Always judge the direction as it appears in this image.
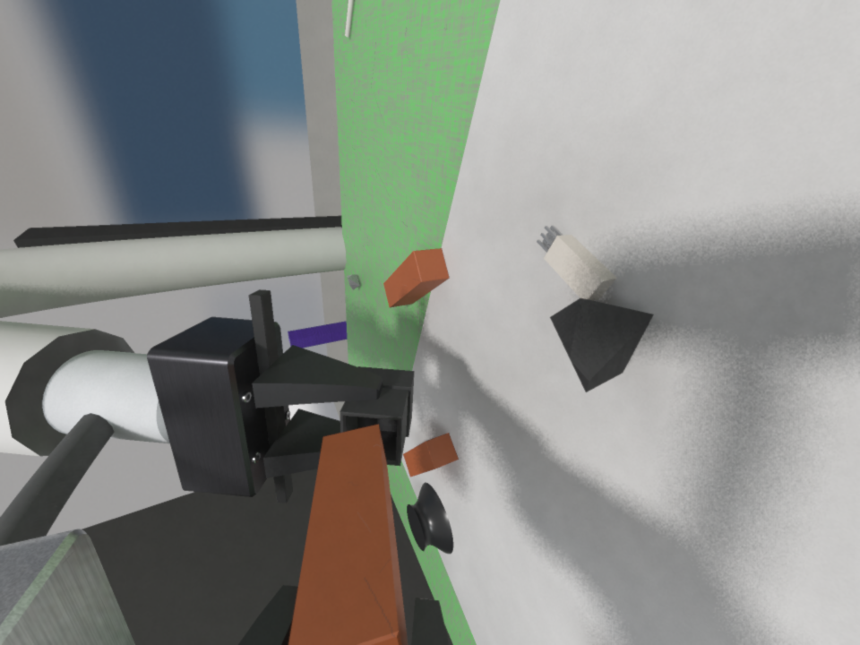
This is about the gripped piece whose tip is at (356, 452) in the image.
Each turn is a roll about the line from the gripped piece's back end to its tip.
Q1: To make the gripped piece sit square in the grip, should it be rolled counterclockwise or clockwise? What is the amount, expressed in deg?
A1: 11° clockwise

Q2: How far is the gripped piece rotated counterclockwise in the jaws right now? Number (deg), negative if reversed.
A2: 11

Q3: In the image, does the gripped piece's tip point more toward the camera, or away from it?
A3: away
